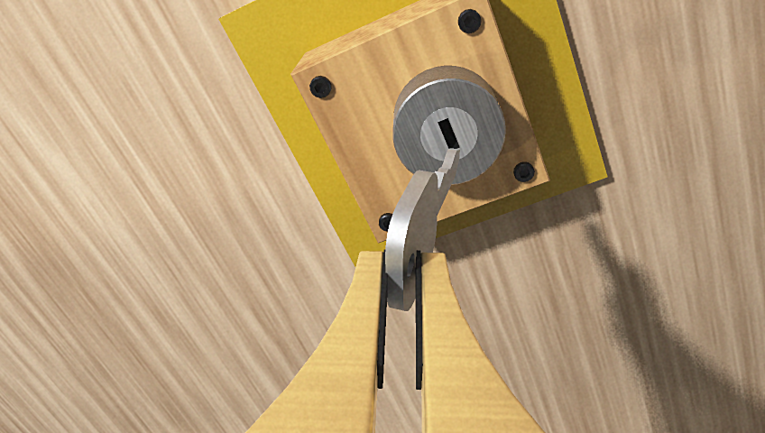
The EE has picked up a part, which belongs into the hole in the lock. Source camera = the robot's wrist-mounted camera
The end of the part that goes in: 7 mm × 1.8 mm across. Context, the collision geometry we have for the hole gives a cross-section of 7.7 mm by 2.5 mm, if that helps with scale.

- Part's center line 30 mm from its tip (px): (412, 241)
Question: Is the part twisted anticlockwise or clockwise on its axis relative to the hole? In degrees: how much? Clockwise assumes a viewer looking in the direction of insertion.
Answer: Clockwise, 24°
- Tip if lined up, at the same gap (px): (452, 156)
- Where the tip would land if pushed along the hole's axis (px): (451, 132)
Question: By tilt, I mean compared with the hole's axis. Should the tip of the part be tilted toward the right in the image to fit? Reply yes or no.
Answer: no
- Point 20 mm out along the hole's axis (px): (455, 170)
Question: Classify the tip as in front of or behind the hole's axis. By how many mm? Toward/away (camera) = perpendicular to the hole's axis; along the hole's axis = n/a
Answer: In front, 0.5 mm
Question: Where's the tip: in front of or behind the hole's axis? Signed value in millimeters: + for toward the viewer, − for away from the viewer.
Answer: +0.5
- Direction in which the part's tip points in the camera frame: [0.33, -0.58, 0.74]
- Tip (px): (455, 153)
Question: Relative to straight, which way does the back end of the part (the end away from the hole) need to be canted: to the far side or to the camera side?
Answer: Camera side
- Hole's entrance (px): (448, 134)
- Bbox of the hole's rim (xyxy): [437, 117, 460, 151]
